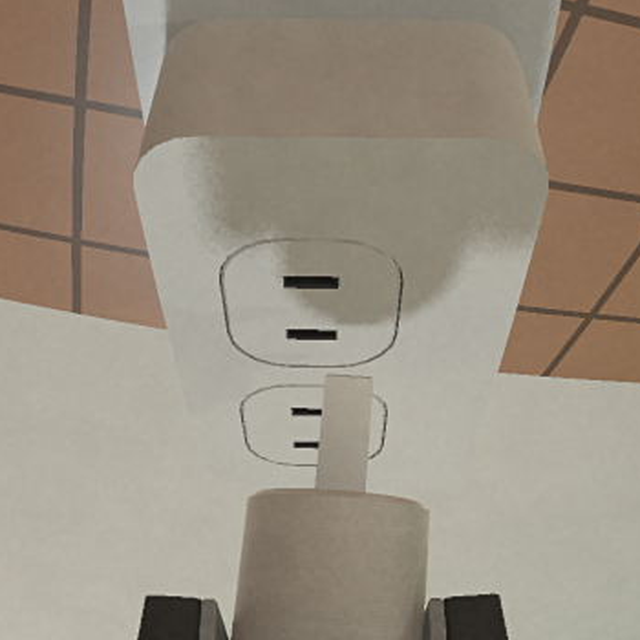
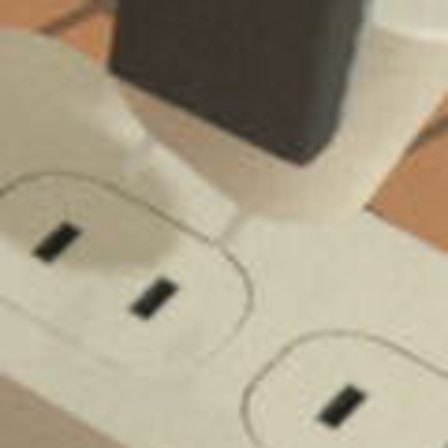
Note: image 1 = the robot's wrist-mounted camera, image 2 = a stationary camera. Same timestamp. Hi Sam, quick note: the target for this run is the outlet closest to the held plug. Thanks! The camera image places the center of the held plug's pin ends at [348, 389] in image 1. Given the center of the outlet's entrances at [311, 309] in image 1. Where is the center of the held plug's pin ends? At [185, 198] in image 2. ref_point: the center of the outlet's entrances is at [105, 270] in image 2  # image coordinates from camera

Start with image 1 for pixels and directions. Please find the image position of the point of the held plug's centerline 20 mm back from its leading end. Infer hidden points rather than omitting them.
[337, 530]
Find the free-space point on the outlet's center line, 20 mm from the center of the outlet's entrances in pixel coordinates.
[307, 434]
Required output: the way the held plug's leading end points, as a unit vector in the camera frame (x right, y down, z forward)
[0.09, -0.81, 0.58]
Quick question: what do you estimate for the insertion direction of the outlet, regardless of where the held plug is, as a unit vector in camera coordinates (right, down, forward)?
[0.02, -0.64, 0.77]
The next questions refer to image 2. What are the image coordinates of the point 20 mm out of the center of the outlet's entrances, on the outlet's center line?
[141, 136]
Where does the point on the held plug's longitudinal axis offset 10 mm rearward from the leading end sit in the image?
[220, 147]
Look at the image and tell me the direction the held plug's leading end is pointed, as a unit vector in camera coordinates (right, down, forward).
[-0.24, 0.57, 0.78]
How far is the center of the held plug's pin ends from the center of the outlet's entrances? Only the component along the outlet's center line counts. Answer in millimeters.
10 mm
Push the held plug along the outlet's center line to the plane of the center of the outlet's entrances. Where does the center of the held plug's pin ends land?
[166, 266]
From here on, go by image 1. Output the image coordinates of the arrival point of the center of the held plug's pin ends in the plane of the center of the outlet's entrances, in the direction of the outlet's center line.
[348, 328]
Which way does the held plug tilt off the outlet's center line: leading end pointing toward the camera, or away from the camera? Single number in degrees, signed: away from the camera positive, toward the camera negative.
-15
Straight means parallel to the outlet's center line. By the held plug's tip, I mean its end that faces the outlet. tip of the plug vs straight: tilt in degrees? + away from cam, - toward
-15°
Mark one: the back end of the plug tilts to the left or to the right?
left
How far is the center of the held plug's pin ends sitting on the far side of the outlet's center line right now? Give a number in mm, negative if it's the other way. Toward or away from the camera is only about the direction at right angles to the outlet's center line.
5
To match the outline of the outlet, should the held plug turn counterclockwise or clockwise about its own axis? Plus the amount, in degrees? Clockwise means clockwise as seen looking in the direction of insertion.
0°
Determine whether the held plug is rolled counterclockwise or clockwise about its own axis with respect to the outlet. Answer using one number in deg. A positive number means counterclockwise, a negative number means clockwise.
0
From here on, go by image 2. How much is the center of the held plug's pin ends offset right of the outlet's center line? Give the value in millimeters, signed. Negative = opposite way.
6
